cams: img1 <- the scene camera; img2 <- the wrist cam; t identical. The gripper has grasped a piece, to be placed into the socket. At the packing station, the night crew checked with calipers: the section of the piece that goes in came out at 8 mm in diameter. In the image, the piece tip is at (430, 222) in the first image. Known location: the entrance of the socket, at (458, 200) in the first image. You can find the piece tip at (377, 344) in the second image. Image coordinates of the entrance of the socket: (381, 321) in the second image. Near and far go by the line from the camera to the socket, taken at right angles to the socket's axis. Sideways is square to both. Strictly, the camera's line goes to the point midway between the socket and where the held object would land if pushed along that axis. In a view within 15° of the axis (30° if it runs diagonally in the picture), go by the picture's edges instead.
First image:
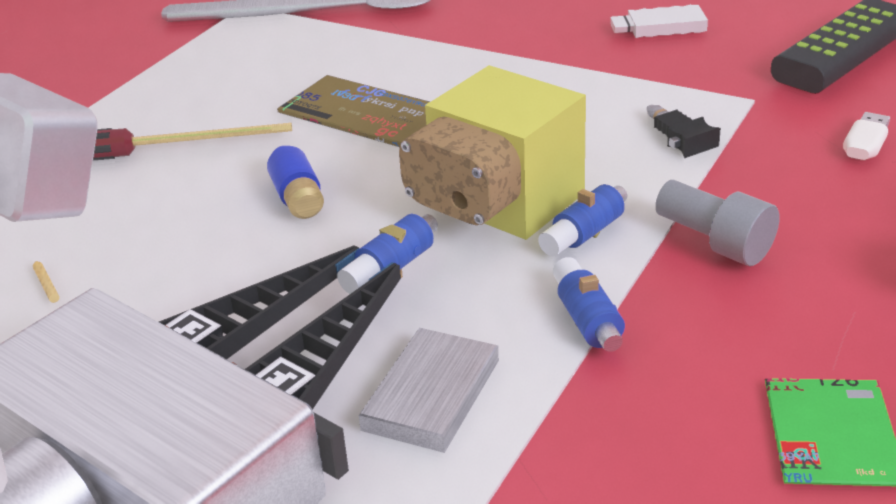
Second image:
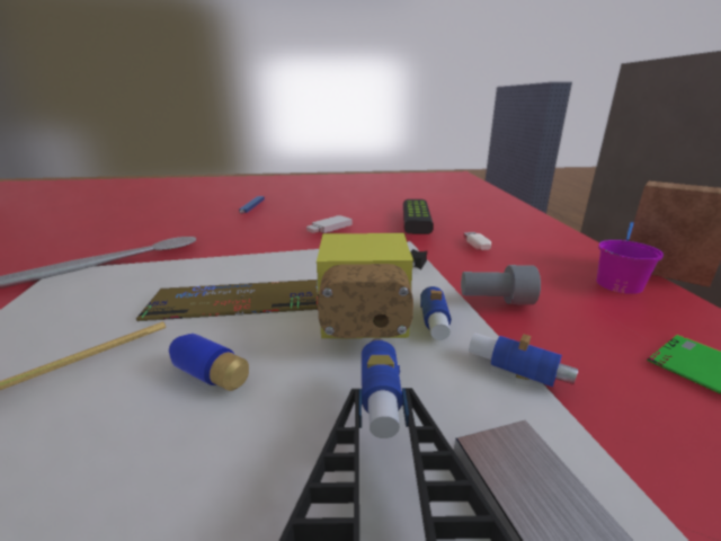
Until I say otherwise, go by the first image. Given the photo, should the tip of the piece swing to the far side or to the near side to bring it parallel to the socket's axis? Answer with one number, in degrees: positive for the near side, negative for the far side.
0
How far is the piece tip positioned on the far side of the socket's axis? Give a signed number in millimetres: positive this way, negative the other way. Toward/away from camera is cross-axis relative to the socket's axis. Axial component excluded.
+3.9
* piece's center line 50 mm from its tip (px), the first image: (348, 281)
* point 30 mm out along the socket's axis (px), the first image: (412, 234)
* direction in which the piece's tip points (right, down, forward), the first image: [0.63, -0.47, 0.62]
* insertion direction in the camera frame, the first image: [0.63, -0.47, 0.62]
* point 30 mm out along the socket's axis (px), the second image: (384, 357)
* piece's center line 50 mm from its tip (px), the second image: (384, 426)
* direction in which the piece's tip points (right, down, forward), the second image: [-0.01, -0.41, 0.91]
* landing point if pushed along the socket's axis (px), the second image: (376, 326)
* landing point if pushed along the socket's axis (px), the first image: (454, 205)
